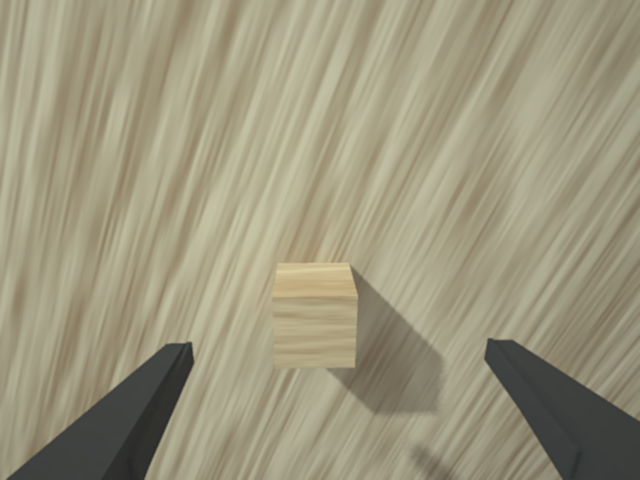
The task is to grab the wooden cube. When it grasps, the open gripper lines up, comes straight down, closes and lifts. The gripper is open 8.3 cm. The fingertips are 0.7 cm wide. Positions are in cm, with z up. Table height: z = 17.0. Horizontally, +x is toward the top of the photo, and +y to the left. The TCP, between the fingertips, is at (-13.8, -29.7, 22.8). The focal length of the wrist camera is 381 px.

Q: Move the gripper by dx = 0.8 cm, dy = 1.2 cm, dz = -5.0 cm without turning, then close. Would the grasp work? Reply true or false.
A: false

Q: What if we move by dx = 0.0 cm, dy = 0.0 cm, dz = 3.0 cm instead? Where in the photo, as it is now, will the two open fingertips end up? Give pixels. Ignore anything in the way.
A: (153, 440) and (547, 431)

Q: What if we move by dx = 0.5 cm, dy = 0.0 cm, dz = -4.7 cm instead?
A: (225, 267) and (434, 266)

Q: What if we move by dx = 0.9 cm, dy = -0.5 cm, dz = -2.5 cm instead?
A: (227, 284) and (471, 283)

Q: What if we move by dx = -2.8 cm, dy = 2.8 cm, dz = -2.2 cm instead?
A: (140, 382) and (371, 379)
